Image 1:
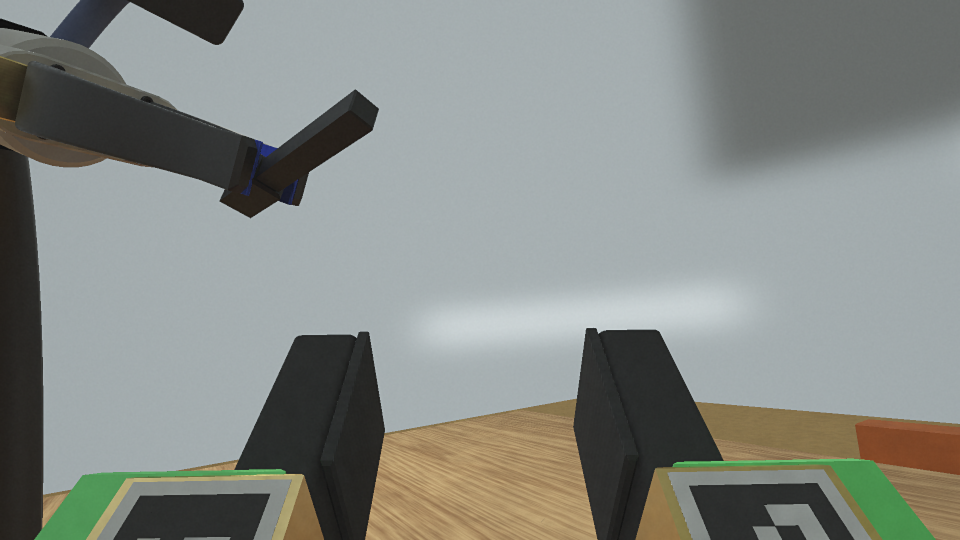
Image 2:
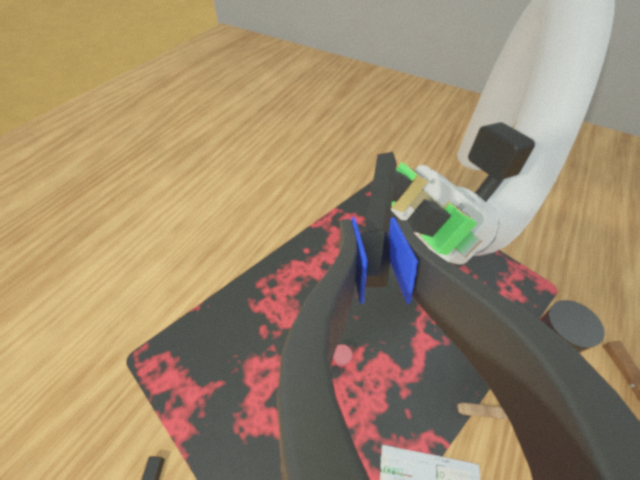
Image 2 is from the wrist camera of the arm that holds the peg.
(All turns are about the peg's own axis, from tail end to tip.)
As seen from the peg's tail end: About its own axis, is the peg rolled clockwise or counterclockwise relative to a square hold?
counterclockwise
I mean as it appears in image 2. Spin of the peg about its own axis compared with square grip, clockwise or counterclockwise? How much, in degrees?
counterclockwise, 26.4 deg
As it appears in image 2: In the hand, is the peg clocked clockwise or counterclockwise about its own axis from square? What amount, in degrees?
counterclockwise, 26.4 deg
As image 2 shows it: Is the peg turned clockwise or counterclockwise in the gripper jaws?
counterclockwise
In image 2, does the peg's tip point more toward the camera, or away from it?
away
